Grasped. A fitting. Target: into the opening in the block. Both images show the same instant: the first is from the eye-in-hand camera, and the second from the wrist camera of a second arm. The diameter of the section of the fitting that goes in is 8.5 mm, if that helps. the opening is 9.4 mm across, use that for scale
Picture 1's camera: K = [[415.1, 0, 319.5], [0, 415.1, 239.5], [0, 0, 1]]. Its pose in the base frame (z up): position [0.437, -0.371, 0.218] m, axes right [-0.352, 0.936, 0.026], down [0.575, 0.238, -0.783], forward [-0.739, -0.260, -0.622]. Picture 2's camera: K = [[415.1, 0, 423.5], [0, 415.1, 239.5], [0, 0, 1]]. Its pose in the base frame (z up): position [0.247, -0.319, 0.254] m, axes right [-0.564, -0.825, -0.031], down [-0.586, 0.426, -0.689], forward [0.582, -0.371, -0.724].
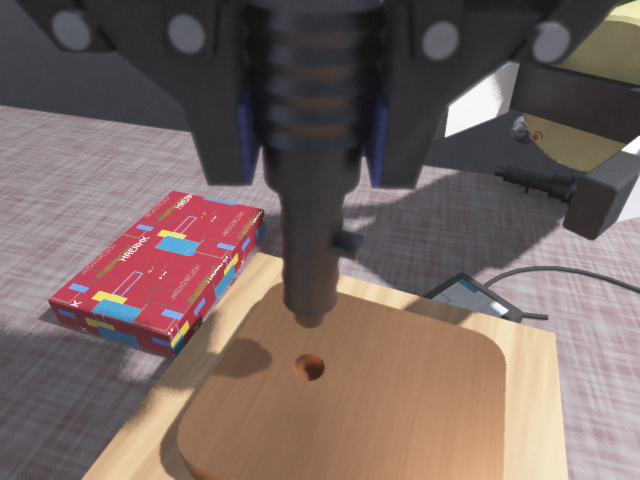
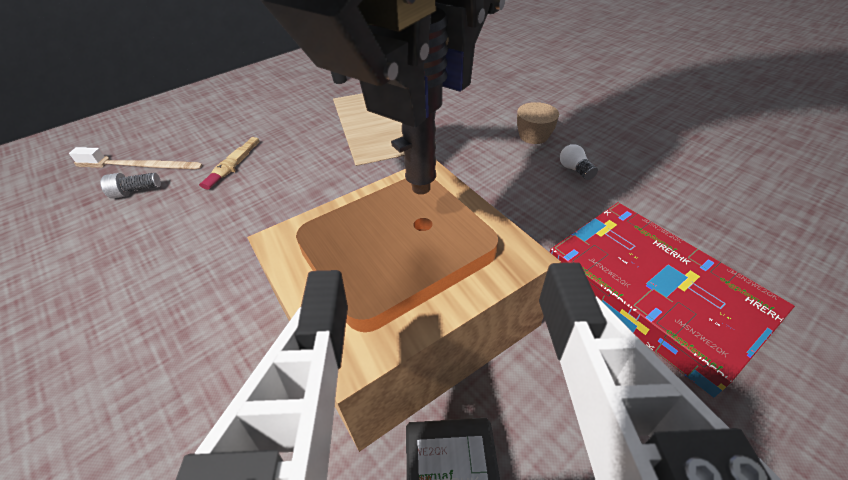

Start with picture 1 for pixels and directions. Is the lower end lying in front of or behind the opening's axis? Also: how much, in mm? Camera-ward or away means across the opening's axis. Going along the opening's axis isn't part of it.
0.0 mm
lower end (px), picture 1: (309, 316)
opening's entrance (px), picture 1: (309, 367)
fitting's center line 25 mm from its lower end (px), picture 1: (311, 241)
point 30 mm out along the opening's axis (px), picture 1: (310, 295)
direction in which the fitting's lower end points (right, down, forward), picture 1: [-0.03, 0.78, 0.62]
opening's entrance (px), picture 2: (423, 224)
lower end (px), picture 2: (421, 188)
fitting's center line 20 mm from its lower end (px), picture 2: (419, 151)
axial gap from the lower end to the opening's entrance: 22.4 mm
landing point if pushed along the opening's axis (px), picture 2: (423, 224)
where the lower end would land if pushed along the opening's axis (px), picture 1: (309, 367)
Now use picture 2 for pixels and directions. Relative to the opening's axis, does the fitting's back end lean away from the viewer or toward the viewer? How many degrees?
0 deg
